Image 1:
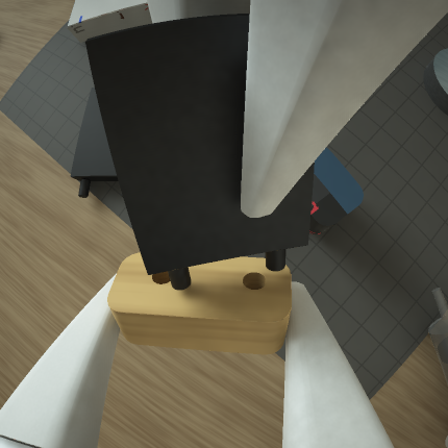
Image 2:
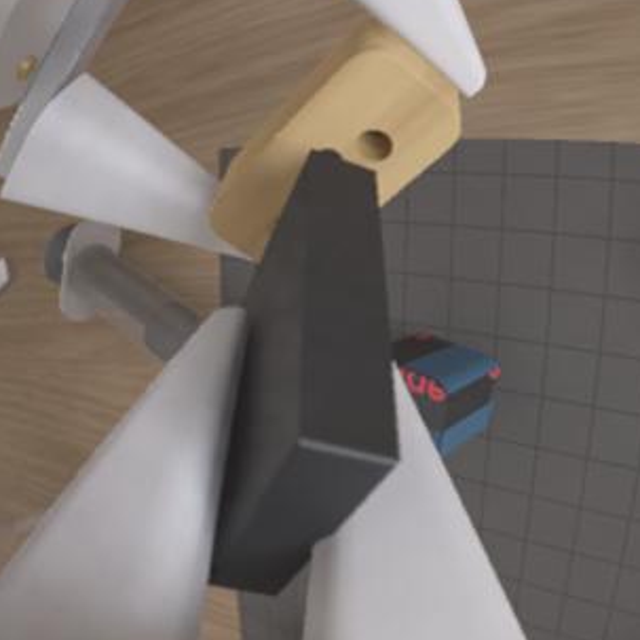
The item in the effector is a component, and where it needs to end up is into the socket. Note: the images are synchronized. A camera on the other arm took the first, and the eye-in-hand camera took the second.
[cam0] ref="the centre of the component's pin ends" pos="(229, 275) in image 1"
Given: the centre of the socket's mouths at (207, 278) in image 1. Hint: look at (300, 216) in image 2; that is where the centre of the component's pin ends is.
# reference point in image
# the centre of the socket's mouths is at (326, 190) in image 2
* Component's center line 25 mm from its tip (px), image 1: (219, 189)
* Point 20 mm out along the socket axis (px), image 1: (202, 218)
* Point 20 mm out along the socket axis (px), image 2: (310, 265)
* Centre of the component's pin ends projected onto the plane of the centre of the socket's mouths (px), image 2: (302, 208)
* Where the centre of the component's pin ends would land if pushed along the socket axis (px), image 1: (229, 281)
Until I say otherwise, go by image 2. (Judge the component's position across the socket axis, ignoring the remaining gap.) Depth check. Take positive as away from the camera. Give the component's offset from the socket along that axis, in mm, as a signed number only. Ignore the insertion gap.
+4.9
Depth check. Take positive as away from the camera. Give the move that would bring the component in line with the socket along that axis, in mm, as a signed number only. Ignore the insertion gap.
-4.9
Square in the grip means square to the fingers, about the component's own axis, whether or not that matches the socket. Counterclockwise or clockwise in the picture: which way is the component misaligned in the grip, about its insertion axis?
clockwise
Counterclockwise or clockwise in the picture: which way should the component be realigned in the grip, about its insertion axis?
counterclockwise
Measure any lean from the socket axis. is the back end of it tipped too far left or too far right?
right
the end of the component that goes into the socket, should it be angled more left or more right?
right
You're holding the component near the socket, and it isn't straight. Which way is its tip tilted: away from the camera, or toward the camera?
away
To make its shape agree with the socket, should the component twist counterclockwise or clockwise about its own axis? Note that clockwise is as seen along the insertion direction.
Clockwise
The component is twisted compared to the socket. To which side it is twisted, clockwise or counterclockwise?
Counterclockwise
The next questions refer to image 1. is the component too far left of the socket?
no
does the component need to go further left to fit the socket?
yes
